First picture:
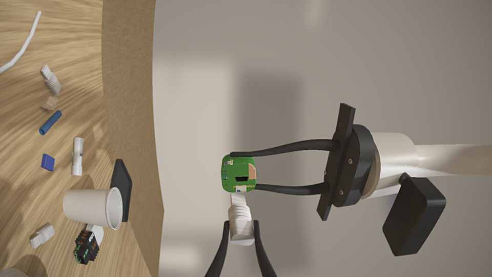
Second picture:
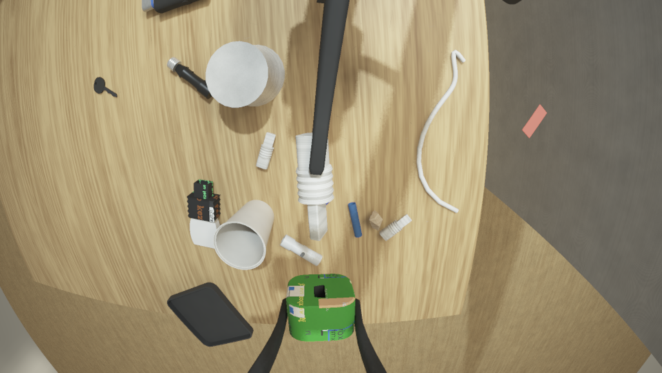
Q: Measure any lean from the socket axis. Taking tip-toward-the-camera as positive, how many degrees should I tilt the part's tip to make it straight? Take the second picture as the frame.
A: 4 degrees

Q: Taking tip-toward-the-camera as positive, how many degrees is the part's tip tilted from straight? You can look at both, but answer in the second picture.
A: -4 degrees

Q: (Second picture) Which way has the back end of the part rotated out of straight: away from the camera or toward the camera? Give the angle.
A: Toward the camera, 4°

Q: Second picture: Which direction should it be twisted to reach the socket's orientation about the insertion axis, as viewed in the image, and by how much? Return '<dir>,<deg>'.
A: counterclockwise,21

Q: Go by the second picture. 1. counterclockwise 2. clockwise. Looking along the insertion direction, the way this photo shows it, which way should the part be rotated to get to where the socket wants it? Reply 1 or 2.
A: 1

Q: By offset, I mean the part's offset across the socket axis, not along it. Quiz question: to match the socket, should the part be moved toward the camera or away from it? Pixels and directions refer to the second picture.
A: Toward it

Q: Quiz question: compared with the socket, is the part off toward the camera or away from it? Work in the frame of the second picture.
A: Away from it

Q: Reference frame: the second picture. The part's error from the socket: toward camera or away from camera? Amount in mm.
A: Away from camera, 4.4 mm.

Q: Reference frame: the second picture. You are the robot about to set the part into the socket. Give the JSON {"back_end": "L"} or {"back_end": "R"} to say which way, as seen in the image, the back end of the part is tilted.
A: {"back_end": "L"}
